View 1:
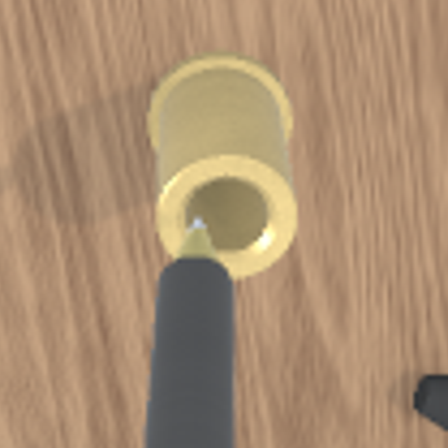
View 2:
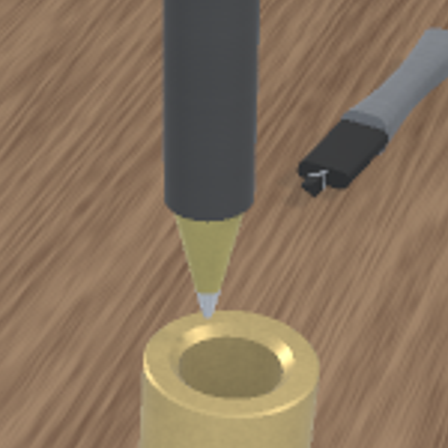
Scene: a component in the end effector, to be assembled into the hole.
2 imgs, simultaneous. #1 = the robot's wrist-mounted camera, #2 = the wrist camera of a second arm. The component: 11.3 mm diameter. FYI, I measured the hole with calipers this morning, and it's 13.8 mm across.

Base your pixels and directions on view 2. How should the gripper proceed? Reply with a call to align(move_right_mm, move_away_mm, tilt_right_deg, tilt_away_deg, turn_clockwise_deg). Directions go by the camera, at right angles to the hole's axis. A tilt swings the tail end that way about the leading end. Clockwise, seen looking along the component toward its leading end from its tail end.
align(3.5, -3.9, 3, 1, 0)
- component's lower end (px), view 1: (198, 221)
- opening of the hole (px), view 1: (227, 220)
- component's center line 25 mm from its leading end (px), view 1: (194, 312)
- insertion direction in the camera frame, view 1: [0.00, -0.41, 0.91]
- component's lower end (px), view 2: (207, 315)
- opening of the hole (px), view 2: (231, 359)
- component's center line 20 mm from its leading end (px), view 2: (209, 188)
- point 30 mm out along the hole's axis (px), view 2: (247, 163)
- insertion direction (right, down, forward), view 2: [0.02, 0.78, 0.62]
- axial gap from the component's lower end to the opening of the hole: 4.0 mm
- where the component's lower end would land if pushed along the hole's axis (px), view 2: (205, 340)
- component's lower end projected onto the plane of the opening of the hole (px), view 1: (197, 209)
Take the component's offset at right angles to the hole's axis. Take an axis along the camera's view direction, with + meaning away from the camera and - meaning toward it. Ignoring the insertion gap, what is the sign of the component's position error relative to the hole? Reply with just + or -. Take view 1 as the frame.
-
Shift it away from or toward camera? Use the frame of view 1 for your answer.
Away
